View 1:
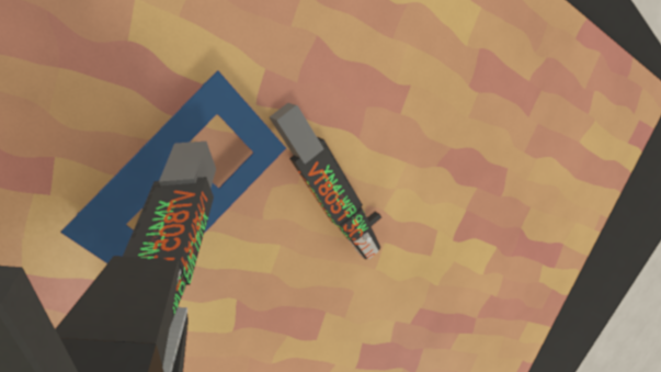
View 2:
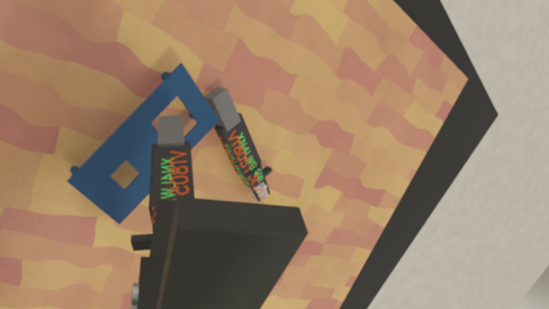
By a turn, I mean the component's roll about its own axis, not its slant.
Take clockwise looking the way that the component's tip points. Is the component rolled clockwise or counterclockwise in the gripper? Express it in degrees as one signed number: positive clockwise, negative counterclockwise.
-13
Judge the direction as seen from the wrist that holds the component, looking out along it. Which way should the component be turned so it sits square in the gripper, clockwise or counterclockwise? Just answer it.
clockwise
